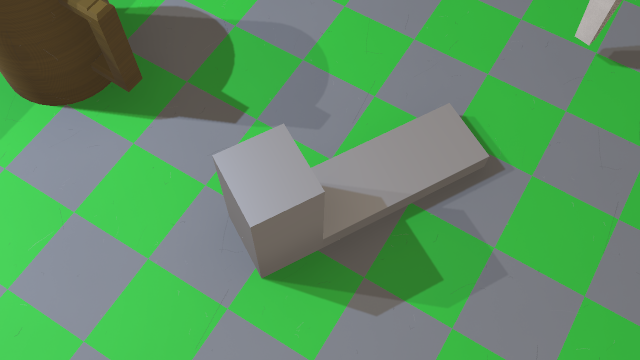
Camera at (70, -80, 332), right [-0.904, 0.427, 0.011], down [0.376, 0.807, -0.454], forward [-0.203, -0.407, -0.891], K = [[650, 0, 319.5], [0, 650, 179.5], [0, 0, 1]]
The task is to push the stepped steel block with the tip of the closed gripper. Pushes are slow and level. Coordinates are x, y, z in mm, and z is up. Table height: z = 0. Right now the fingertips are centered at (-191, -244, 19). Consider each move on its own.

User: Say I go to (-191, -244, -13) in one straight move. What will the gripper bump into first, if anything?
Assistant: The table

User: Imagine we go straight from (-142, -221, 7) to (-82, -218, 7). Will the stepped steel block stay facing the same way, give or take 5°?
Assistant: Yes

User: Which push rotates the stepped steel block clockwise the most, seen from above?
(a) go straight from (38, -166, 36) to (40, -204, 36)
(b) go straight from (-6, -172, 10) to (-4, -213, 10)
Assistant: (a)

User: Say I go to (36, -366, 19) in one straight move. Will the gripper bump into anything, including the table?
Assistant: No.

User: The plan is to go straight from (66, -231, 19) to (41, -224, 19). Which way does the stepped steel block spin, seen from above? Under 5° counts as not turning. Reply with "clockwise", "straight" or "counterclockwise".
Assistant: straight

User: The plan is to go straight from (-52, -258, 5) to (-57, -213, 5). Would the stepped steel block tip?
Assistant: No.

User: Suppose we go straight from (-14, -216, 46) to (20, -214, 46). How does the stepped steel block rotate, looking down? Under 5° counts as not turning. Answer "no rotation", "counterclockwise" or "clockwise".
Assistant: no rotation

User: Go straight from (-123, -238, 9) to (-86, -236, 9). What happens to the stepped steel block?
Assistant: It slides along with almost no turn.

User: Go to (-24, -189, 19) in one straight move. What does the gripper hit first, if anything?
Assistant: Nothing

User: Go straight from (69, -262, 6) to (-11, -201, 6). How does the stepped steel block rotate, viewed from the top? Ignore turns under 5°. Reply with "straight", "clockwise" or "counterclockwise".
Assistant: counterclockwise

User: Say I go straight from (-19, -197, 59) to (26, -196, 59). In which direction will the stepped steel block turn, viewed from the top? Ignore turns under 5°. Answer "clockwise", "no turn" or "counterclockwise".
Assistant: clockwise

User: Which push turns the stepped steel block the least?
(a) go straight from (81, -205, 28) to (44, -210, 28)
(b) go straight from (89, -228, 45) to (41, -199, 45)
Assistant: (a)

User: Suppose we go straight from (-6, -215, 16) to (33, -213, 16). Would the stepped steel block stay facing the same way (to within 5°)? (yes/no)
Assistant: yes
